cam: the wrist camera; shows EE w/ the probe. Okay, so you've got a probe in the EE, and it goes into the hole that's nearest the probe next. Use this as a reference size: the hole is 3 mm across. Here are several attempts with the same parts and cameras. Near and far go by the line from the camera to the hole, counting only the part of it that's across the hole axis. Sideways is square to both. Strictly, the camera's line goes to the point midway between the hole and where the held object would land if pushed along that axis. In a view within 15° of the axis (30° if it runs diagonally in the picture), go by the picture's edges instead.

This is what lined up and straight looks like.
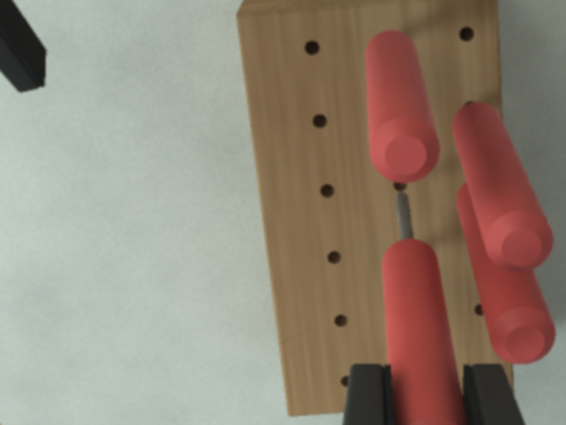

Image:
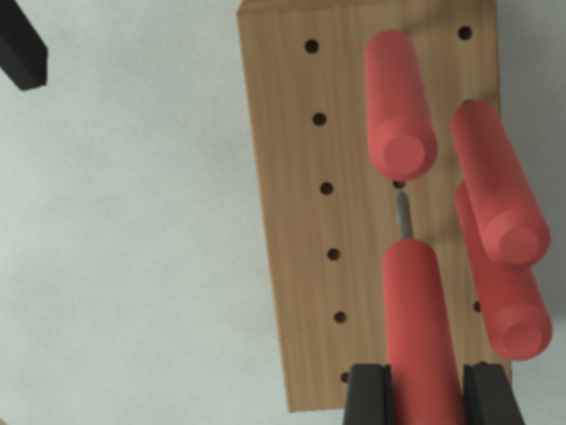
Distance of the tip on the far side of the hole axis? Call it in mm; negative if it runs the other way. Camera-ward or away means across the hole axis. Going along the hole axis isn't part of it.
-0.1

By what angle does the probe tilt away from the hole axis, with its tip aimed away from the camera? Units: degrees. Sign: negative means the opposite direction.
0

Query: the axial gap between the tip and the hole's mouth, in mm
5.2

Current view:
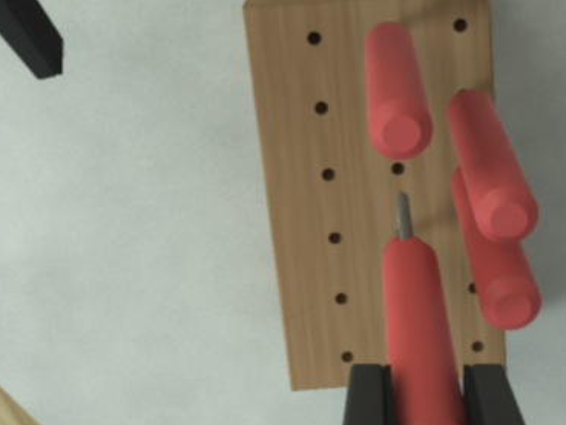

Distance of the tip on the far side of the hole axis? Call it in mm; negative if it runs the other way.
-0.9

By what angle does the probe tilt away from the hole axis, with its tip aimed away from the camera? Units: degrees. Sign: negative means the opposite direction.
0

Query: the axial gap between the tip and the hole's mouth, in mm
15.5

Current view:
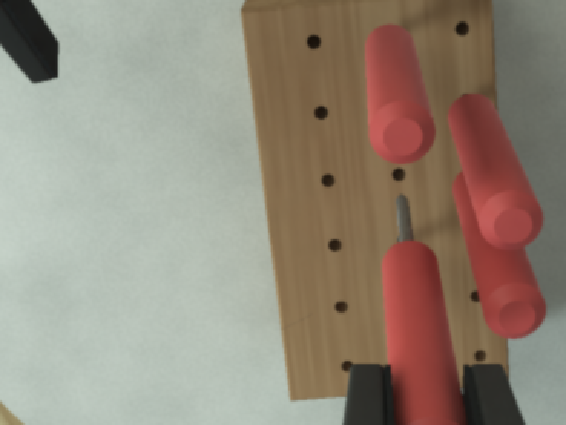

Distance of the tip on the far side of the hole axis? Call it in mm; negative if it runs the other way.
0.0

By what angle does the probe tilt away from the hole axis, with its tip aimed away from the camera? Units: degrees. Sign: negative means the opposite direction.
0

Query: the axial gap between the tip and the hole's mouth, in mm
11.7

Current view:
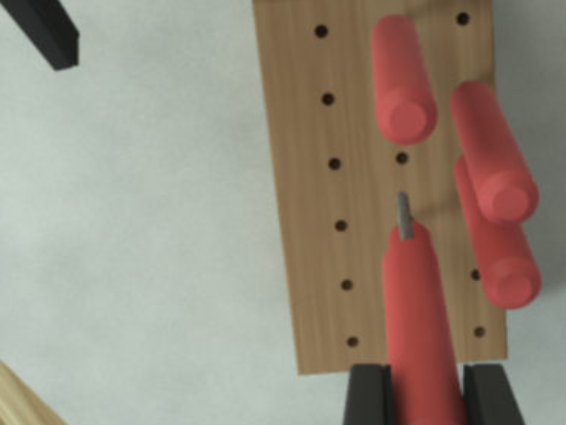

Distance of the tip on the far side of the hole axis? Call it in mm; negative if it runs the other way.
-1.2

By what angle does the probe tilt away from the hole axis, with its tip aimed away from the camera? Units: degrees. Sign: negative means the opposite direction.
0

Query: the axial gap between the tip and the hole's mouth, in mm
22.7

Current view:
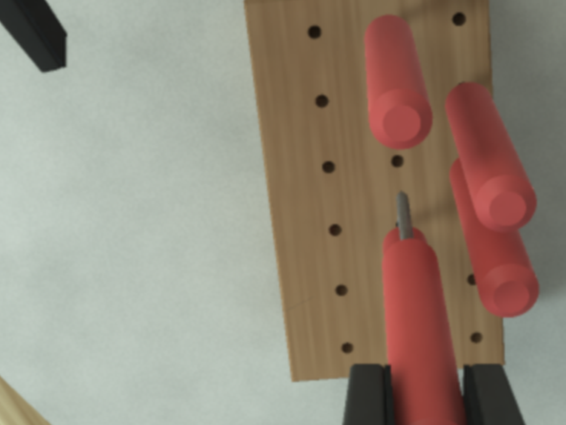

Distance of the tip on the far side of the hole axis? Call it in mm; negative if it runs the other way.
-0.2

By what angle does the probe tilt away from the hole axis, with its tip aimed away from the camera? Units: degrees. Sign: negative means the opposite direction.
0

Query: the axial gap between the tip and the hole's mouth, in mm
18.4

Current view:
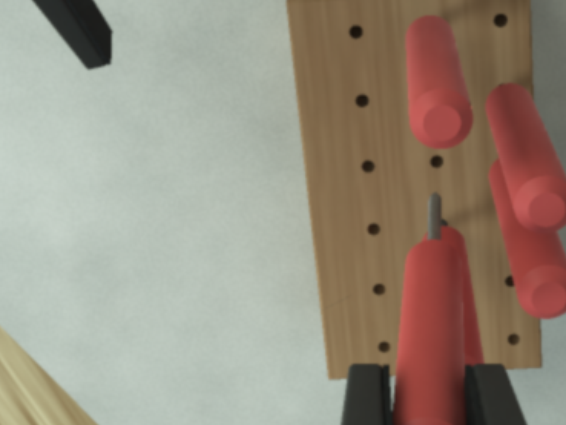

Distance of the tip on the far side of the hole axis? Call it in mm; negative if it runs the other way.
-0.5

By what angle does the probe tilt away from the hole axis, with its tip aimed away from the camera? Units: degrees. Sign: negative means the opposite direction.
0

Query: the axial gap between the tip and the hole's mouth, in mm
19.2

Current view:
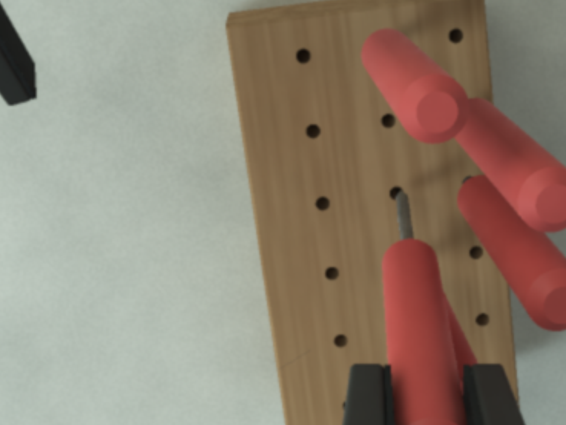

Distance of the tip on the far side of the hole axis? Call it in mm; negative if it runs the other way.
-0.3

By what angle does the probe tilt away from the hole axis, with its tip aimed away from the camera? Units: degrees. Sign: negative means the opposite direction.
-3

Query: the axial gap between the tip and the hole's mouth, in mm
1.0
